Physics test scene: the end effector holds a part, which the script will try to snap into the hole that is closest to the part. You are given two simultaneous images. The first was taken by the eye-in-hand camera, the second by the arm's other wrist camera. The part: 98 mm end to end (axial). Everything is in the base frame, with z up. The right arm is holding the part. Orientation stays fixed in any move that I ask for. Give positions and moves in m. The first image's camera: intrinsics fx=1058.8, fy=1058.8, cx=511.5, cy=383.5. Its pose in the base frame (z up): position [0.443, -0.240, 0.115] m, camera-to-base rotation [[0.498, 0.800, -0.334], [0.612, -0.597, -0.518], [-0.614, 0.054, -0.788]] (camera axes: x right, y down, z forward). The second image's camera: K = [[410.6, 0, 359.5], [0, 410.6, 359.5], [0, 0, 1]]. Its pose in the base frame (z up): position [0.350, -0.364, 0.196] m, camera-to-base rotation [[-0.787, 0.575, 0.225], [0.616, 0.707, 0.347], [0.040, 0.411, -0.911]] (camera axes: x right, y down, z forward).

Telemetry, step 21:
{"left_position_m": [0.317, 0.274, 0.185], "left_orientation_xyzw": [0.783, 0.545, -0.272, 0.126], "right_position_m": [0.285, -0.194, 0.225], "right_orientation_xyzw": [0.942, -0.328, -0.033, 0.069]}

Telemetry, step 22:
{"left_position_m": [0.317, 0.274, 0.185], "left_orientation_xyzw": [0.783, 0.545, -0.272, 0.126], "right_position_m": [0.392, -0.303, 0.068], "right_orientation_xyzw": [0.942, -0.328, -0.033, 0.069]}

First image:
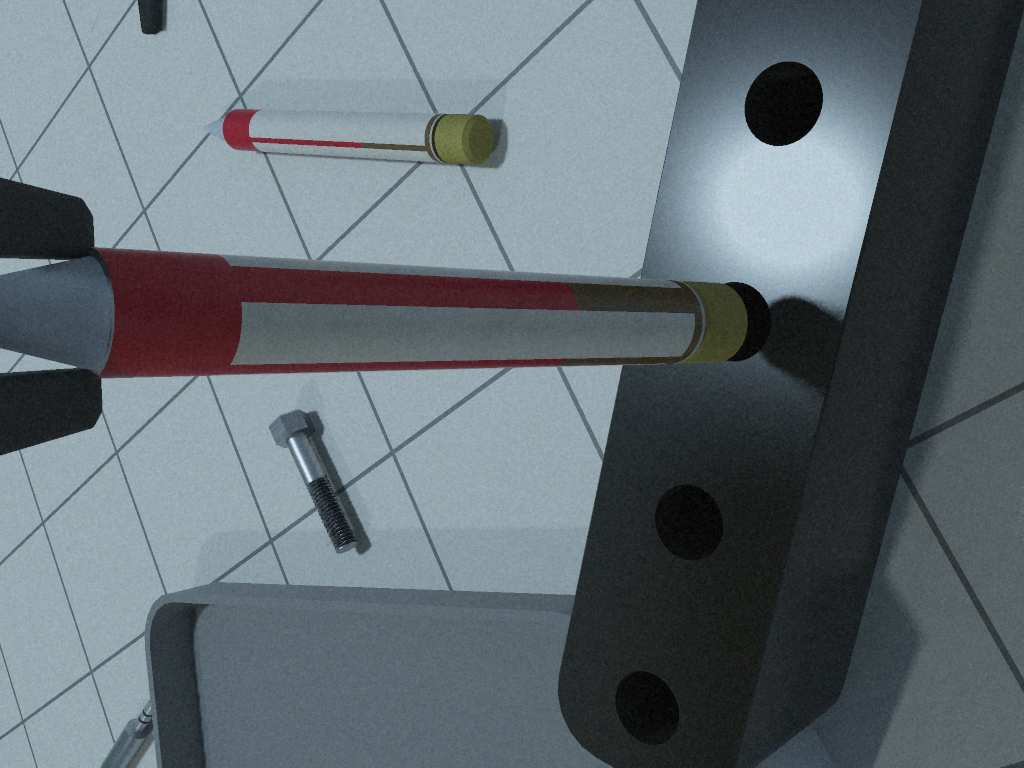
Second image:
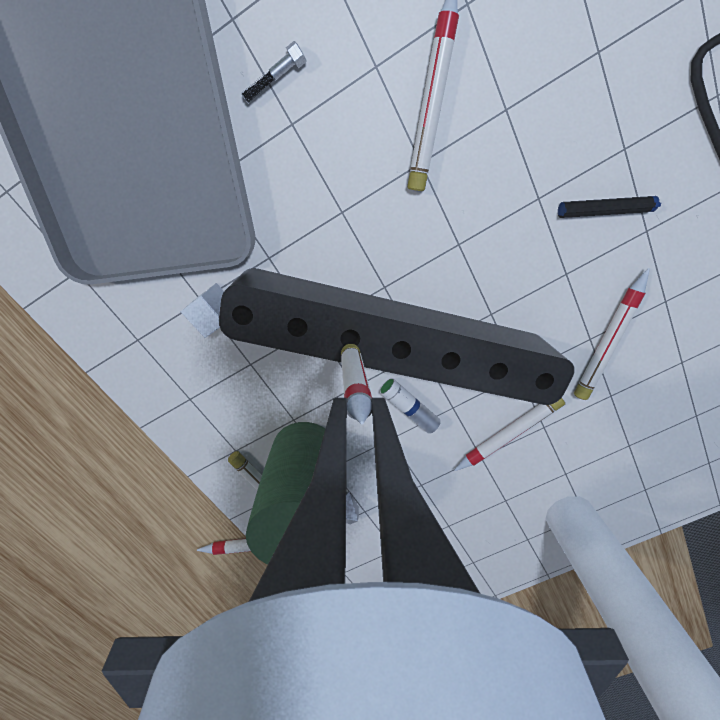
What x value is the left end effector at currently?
0.317
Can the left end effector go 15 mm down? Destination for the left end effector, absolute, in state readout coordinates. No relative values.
[0.317, 0.274, 0.170]
